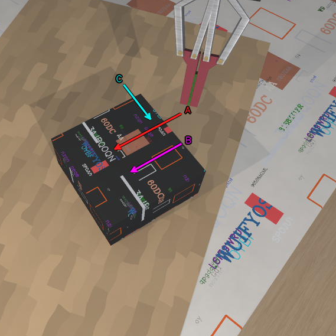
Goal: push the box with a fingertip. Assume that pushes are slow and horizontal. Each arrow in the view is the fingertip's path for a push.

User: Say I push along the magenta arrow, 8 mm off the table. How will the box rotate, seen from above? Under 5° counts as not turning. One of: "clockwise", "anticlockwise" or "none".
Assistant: none
